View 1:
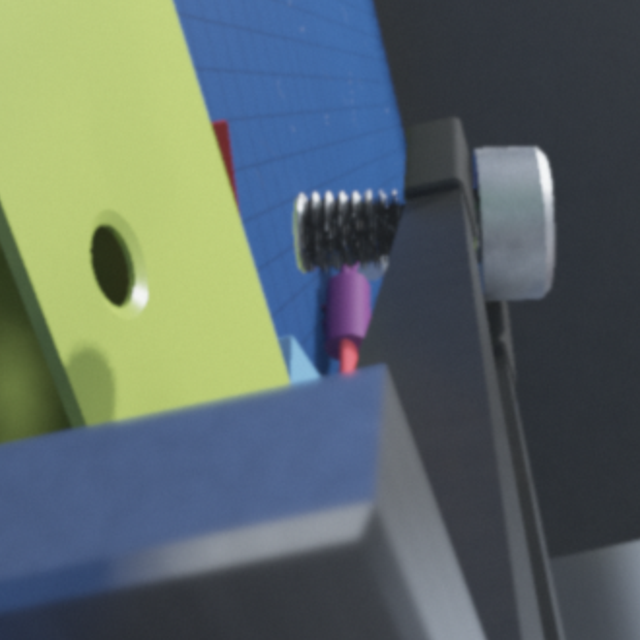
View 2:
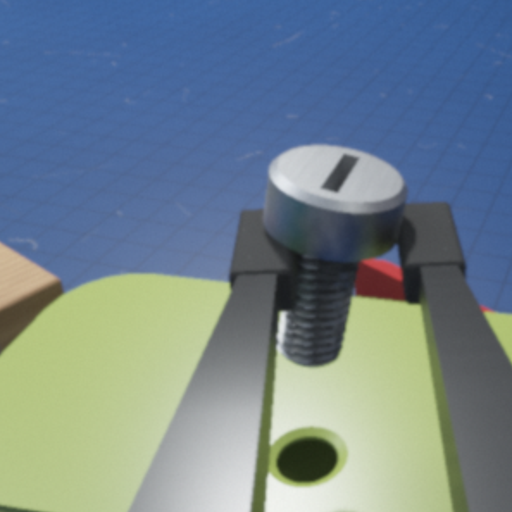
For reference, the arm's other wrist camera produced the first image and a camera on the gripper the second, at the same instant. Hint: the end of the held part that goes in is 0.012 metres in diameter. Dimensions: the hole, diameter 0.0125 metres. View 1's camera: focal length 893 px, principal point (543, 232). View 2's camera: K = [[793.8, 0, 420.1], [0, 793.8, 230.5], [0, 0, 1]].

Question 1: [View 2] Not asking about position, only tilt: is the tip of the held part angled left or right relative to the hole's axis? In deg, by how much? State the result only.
11.6° left
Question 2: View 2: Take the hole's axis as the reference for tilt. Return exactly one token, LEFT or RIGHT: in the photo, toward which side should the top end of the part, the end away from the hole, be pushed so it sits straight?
LEFT
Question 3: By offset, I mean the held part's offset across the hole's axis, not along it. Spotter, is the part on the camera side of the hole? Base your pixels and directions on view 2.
No
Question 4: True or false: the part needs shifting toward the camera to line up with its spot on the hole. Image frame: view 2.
True
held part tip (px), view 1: (300, 234)
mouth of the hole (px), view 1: (119, 264)
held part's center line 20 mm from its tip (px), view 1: (437, 227)
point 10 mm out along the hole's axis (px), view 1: (187, 250)
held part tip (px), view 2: (309, 348)
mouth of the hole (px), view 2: (307, 455)
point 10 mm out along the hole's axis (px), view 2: (303, 418)
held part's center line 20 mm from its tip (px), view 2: (326, 256)
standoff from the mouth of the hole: 26 mm
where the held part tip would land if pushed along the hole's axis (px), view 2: (317, 449)
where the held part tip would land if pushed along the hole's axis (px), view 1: (128, 270)
